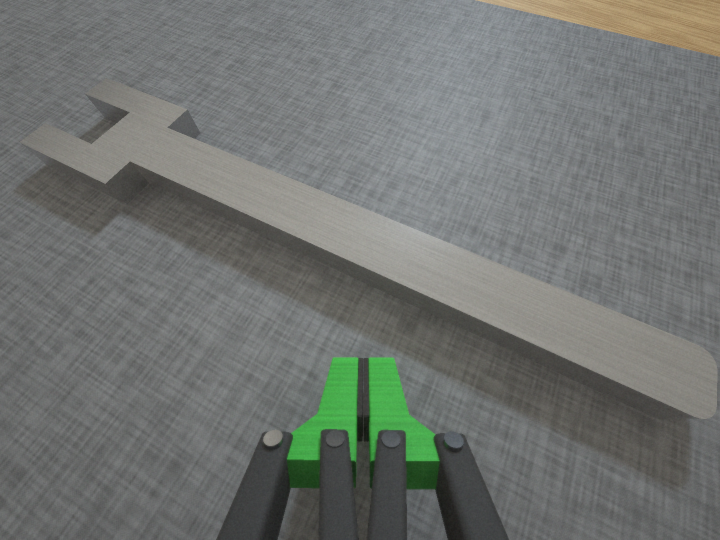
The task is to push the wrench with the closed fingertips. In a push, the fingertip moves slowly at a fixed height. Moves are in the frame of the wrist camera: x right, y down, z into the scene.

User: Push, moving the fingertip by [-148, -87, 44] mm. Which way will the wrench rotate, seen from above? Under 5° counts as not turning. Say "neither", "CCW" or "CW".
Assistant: neither
